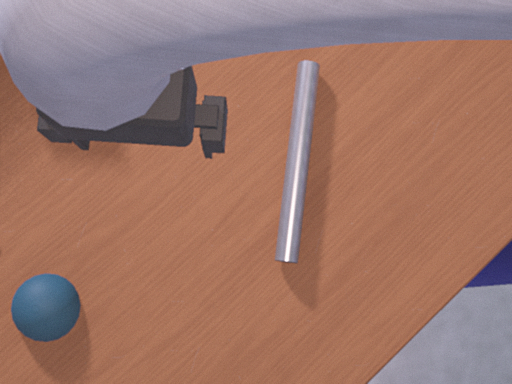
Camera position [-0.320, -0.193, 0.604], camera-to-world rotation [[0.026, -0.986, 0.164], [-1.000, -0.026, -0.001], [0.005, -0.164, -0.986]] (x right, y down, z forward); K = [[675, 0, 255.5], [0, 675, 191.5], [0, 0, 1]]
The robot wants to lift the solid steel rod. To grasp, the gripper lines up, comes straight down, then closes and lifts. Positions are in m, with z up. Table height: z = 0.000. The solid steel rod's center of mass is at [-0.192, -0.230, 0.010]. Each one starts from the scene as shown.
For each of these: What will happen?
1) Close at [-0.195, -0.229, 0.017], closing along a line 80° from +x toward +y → It slips out of the fingers as they lift.
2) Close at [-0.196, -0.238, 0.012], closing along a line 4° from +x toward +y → A finger hits the solid steel rod on the way in.
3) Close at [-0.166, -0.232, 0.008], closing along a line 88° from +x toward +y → It's held firmly, and lifts cleanly.
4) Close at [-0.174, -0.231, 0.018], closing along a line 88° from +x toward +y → It slips out of the fingers as they lift.
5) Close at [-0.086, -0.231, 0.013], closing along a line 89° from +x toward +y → The fingers miss it, and close on air.
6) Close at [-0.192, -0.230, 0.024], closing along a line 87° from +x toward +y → The fingers miss it, and close on air.
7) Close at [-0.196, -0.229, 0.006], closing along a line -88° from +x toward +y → It's held firmly, and lifts cleanly.
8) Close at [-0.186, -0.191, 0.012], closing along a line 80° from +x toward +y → A finger hits the solid steel rod on the way in.
